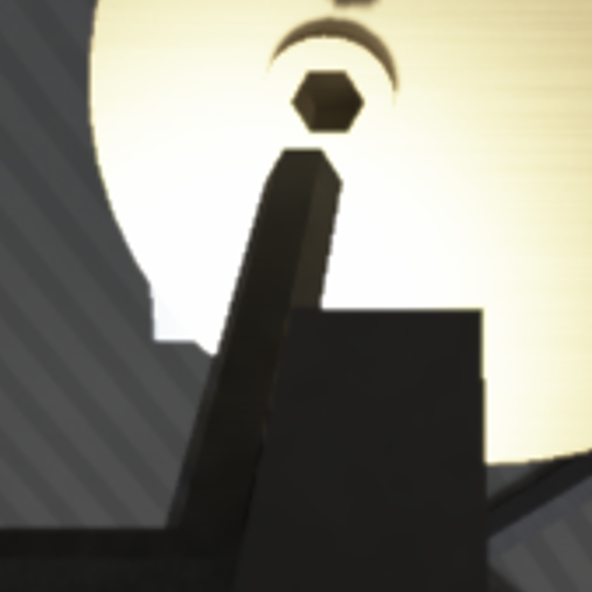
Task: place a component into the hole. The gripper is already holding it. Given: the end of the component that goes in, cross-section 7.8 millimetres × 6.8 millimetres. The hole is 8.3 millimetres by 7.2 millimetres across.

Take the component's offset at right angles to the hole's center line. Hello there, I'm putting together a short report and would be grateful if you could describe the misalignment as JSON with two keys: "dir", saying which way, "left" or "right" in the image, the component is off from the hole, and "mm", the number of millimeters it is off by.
{"dir": "left", "mm": 0.7}
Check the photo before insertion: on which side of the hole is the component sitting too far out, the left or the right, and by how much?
The left, 0.7 mm
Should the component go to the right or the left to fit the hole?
It should go to the right.
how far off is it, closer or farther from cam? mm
farther, 0.8 mm
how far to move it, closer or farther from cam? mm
closer, 0.8 mm
